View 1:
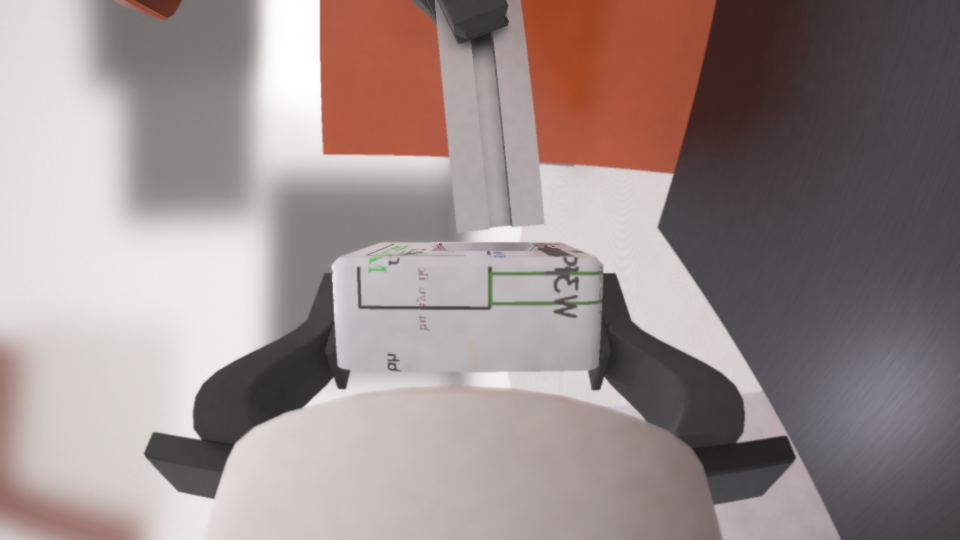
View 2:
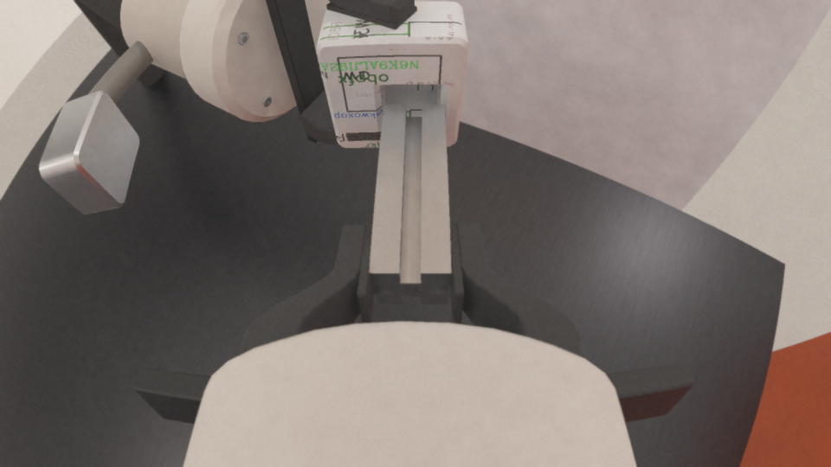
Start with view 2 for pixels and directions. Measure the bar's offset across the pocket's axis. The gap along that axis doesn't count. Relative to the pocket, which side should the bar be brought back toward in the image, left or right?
Left

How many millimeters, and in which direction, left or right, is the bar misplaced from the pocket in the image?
1.2 mm, right

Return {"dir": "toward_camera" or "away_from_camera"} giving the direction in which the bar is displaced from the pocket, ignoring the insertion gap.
{"dir": "away_from_camera"}

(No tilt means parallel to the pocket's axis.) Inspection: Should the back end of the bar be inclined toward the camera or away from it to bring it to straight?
The back end should be inclined 6° away from the camera.
